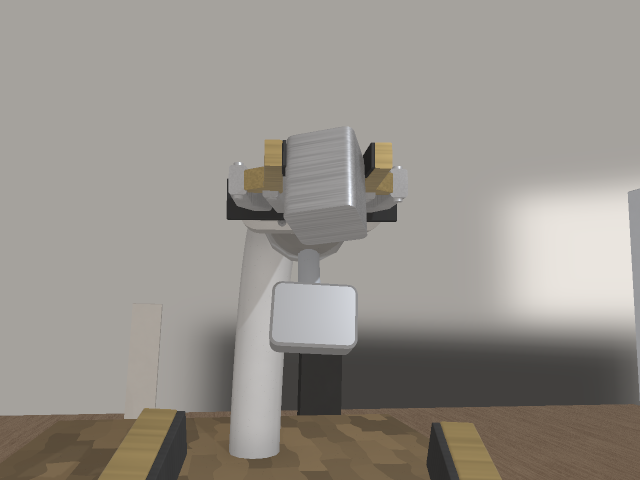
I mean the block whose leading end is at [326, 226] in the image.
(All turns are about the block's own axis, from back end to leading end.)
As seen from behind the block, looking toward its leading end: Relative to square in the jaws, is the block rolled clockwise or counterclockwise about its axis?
clockwise
